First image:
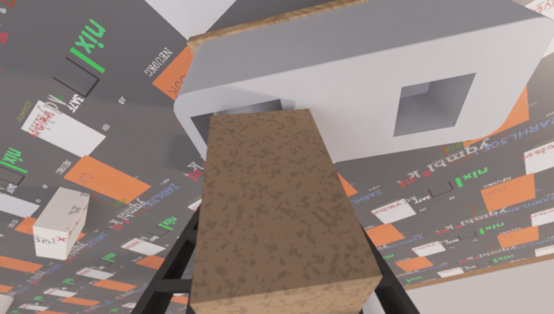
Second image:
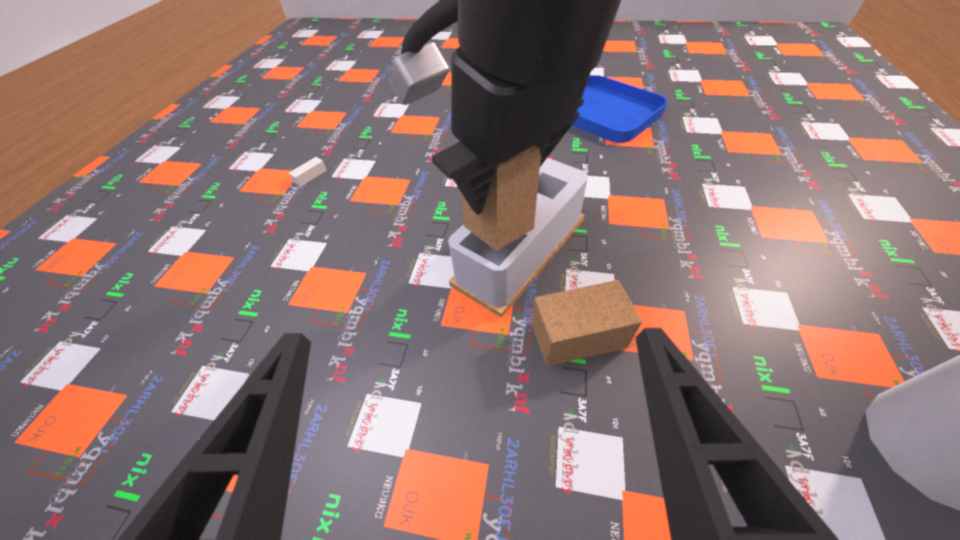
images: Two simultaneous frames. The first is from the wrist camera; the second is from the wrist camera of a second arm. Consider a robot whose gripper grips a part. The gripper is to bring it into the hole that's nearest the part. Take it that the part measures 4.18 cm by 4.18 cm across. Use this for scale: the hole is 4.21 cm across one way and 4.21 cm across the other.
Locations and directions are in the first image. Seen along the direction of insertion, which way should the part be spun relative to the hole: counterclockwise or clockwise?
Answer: It should be spun counterclockwise.
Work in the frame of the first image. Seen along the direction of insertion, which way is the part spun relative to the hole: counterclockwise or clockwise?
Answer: It's spun clockwise.
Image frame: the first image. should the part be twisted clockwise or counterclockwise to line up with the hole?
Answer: counterclockwise
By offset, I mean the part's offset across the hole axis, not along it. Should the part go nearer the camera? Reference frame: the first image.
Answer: No
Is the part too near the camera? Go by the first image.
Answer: Yes
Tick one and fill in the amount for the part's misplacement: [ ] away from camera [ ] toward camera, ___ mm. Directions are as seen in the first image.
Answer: Toward camera, 2.3 mm
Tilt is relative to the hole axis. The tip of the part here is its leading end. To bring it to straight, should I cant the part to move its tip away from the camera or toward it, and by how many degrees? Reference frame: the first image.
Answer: Tip toward the camera, 5°
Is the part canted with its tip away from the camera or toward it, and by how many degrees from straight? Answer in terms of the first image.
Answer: Tip away from the camera, 5°
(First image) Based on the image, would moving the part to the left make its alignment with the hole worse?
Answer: No
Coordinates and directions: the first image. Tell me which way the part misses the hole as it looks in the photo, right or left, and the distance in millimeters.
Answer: Right, 7.4 millimeters
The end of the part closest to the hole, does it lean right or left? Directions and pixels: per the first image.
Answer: It leans left.
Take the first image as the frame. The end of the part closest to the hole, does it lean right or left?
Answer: It leans left.
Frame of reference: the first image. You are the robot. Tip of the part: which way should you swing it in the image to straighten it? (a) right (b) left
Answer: a
